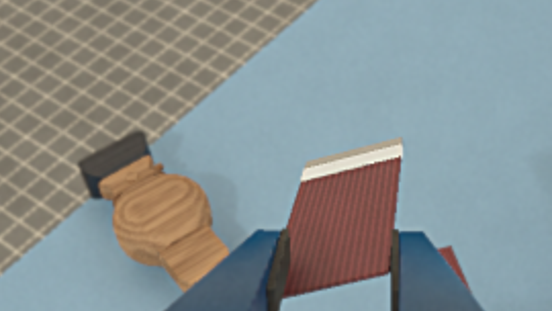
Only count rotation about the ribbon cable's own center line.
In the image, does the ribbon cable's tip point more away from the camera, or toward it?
away
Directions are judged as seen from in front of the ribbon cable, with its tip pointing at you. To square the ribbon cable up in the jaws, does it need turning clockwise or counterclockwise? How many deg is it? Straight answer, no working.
17° counterclockwise
